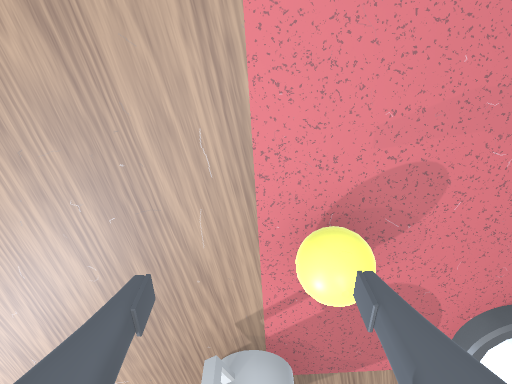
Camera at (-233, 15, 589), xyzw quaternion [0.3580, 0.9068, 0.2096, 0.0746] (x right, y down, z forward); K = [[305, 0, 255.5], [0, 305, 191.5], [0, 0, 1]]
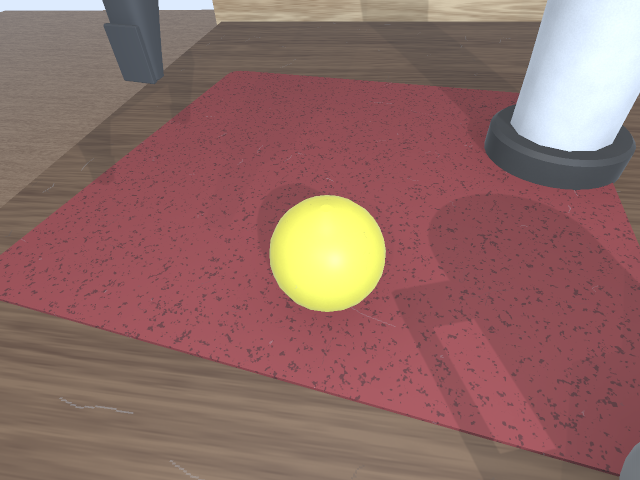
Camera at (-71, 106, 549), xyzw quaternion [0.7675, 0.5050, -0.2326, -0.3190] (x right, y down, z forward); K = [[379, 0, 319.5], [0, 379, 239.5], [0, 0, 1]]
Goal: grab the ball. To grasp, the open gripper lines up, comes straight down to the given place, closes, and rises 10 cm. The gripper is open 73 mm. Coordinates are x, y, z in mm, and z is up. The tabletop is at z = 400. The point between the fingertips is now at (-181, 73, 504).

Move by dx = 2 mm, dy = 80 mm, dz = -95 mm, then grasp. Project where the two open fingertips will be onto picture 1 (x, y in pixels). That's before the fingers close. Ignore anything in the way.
(275, 256) and (374, 254)

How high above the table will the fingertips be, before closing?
9 mm

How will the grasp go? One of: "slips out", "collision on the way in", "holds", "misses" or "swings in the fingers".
holds
